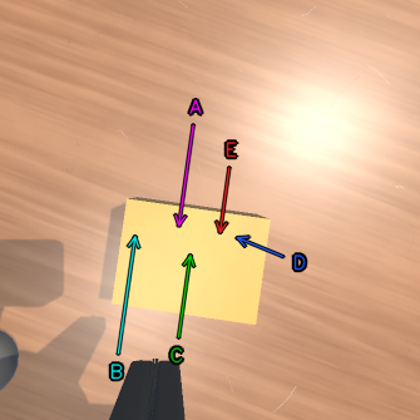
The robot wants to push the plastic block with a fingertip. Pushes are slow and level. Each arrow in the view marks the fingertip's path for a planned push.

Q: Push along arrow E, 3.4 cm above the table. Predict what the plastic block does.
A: It slides, and turns clockwise by about 10° (seen from above).
